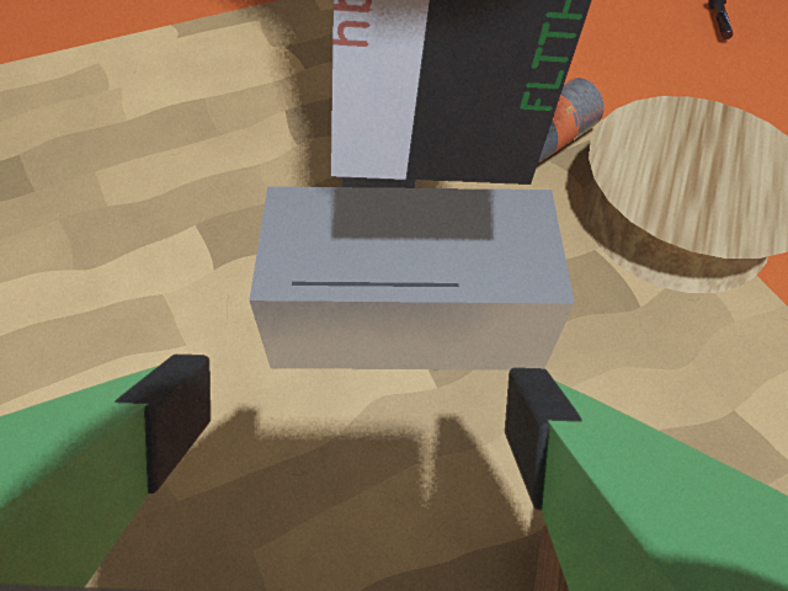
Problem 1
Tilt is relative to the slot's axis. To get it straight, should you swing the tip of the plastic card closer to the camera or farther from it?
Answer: farther
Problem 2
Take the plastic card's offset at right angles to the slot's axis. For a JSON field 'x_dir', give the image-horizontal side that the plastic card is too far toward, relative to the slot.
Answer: right
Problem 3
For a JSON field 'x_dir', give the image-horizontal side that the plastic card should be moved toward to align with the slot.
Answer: left
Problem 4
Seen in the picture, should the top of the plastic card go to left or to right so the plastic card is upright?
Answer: left
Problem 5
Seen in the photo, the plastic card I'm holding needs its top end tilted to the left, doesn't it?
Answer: Yes
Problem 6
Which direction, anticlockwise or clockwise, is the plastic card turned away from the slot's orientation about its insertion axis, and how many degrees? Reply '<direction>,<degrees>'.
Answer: anticlockwise,2
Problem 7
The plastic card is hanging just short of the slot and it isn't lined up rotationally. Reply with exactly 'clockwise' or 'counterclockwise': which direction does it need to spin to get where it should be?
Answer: clockwise
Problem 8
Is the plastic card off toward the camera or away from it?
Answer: away
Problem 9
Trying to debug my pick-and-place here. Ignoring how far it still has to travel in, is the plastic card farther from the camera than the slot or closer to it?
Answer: Farther
